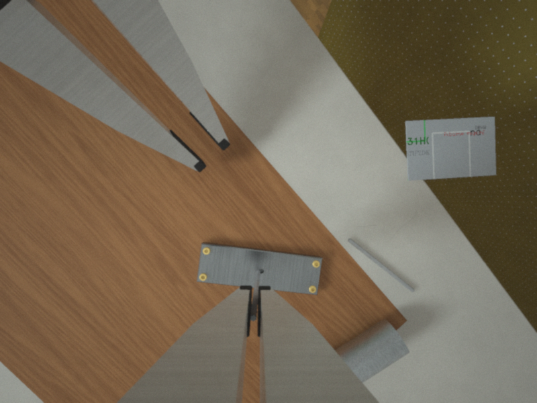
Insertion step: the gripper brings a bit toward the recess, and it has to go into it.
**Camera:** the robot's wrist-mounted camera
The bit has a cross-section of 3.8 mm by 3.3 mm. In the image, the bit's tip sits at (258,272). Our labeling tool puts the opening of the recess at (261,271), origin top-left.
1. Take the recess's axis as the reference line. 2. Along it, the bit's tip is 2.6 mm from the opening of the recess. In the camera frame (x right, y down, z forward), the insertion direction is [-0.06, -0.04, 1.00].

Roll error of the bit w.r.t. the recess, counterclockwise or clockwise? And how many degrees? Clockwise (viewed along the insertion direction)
Hard to tell from this view: probably between 19° clockwise and 36° counterclockwise. I'd look again from closer, or from another side.
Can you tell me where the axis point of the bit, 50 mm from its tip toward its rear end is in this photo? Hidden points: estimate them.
(255,295)
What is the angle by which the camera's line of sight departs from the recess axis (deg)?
17°
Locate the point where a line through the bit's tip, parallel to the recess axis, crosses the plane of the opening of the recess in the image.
(258,271)
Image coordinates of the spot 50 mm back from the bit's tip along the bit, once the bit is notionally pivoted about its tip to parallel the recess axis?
(258,296)
